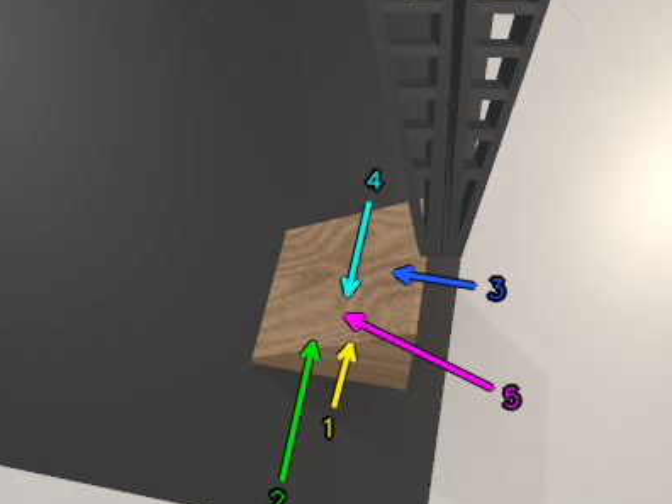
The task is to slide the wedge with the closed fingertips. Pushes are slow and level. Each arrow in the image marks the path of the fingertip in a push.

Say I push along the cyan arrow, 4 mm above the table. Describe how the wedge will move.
It slides, and turns counterclockwise by about 15° (seen from above).
